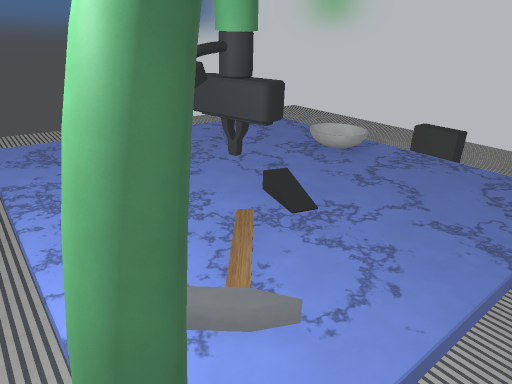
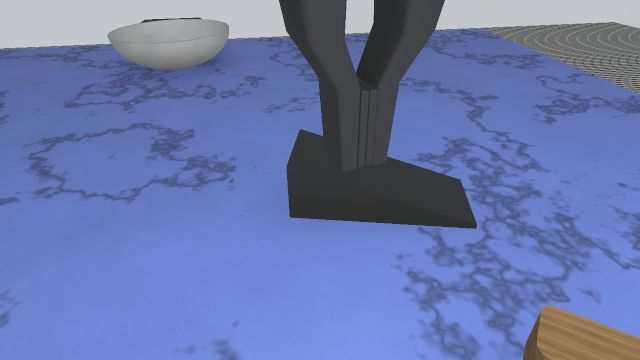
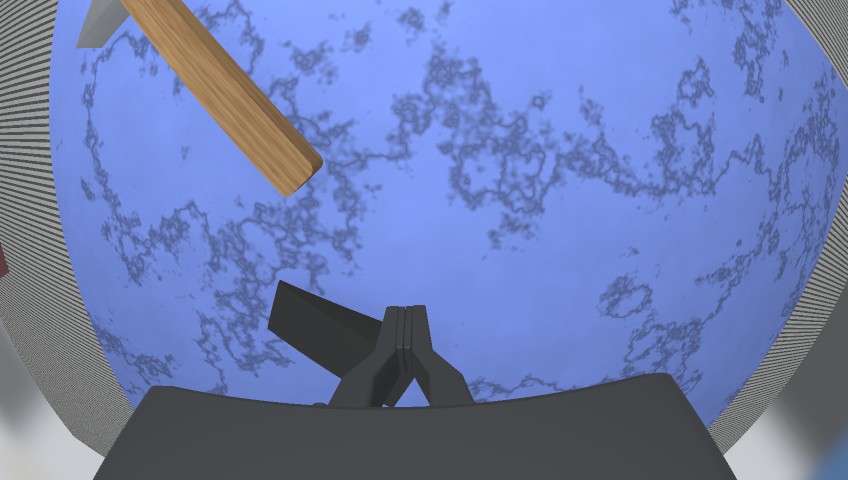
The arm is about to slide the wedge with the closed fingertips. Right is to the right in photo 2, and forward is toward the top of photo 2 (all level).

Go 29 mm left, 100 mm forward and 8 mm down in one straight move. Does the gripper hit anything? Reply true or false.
false
